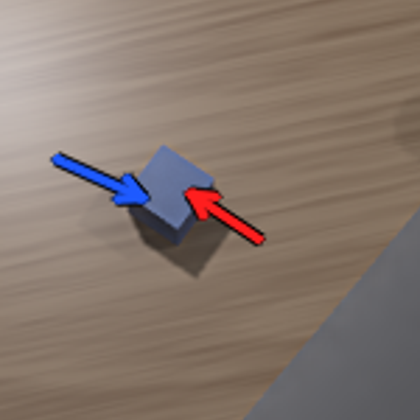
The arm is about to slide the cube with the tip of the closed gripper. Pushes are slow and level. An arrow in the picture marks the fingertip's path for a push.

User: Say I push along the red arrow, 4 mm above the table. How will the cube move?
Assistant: It slides, and turns counterclockwise by about 30° (seen from above).
